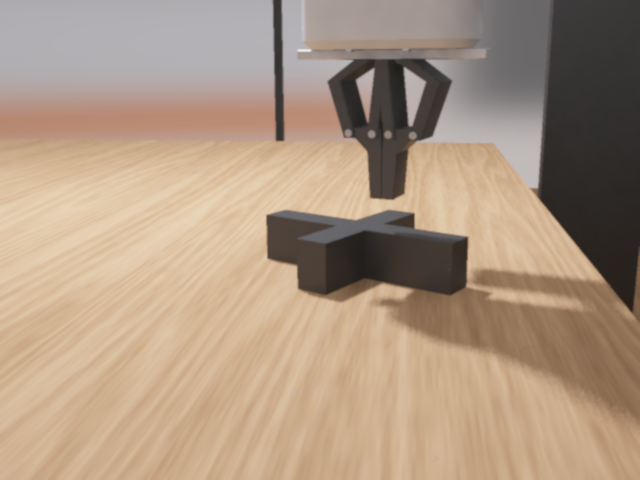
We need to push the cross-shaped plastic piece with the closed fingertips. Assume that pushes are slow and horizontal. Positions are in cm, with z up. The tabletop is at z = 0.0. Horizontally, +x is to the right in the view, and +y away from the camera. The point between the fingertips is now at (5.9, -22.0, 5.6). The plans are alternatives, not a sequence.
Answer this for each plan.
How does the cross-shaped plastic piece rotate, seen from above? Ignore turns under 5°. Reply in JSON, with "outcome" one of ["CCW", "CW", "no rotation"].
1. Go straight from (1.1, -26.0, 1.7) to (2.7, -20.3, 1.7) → {"outcome": "CW"}
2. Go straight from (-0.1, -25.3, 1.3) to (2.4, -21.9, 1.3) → {"outcome": "no rotation"}
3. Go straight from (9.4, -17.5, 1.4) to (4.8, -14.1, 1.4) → {"outcome": "CCW"}
